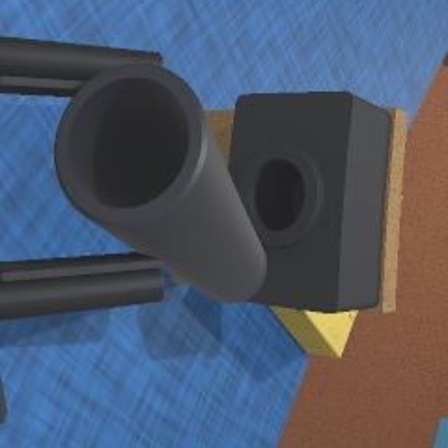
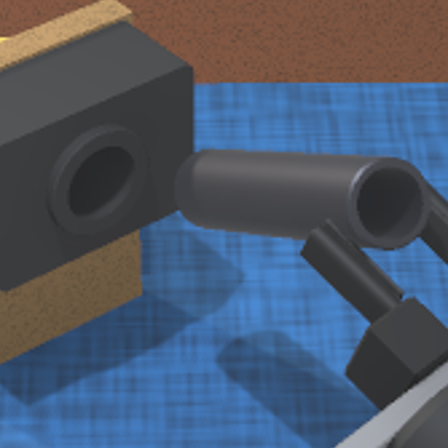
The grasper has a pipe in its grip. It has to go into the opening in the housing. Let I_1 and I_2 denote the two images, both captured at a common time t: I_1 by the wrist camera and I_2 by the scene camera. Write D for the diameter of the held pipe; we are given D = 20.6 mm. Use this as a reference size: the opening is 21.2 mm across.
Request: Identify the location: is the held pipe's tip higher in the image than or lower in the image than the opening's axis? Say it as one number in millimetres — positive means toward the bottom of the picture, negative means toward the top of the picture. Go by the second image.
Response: -15.5

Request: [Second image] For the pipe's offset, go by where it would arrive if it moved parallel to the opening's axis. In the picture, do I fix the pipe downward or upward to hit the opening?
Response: Fix it downward in the picture.

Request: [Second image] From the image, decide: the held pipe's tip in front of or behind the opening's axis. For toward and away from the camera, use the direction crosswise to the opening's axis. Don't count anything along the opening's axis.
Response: Behind

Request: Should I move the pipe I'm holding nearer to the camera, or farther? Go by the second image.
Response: I should move it nearer.

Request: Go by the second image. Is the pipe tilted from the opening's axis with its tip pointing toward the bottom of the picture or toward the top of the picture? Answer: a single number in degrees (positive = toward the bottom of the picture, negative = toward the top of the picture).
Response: 11

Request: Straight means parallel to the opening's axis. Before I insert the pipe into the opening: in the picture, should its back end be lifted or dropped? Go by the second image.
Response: Dropped

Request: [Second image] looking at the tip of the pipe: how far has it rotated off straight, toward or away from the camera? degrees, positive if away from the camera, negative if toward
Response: +32°
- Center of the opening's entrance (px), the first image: [275, 194]
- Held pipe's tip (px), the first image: [230, 265]
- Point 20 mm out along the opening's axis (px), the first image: [233, 187]
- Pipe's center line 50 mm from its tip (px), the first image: [198, 228]
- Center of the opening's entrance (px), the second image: [101, 183]
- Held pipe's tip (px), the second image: [211, 189]
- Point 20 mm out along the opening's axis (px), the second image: [150, 220]
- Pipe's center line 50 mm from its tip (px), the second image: [292, 195]
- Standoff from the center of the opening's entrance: 18.8 mm
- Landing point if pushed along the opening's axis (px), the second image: [165, 155]
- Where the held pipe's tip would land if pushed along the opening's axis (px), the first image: [270, 265]
